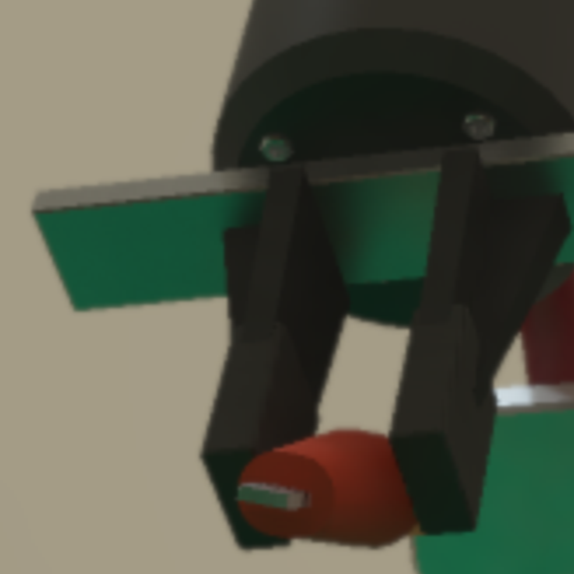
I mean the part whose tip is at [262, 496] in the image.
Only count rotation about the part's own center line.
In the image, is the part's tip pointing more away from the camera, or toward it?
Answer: toward
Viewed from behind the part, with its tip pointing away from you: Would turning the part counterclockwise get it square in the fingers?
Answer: no
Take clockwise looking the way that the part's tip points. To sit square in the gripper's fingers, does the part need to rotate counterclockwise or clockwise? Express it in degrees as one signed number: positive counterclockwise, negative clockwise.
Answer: -15
